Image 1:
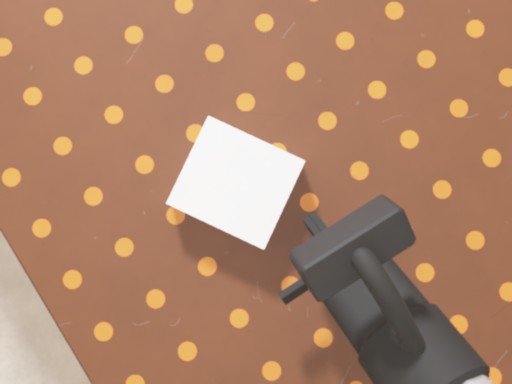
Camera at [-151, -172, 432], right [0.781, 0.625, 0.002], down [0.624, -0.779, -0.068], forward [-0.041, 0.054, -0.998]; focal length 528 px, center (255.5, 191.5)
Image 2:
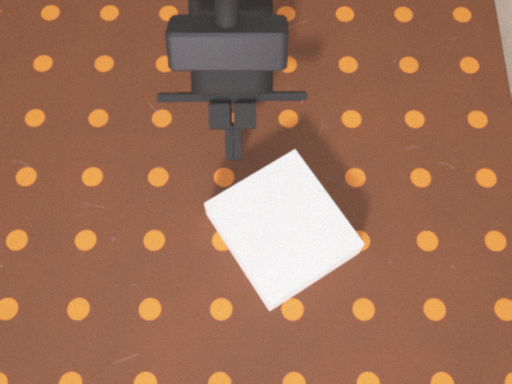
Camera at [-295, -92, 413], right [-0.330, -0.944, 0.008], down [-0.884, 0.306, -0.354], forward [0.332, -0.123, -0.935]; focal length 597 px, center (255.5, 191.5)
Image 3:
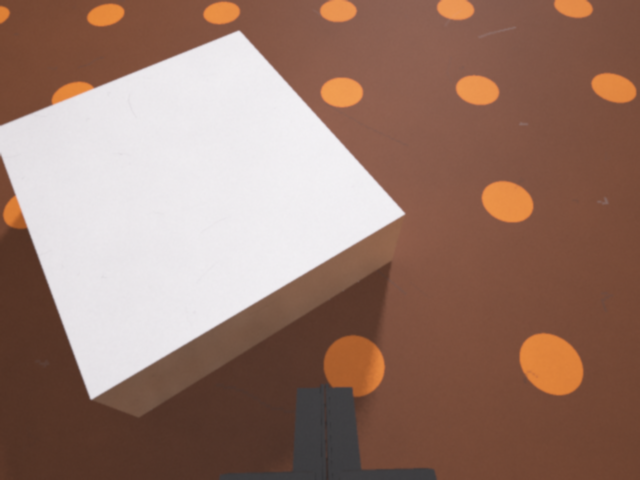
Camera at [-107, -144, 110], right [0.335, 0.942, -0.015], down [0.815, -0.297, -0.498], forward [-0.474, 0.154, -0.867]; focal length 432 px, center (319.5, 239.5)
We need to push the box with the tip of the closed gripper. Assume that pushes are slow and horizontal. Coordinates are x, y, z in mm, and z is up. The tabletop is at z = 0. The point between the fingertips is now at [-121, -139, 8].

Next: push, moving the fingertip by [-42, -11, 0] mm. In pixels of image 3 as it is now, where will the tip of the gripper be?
[233, 265]

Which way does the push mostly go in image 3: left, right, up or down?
up

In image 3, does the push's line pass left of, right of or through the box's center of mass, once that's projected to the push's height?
Through it

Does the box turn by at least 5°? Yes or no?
No
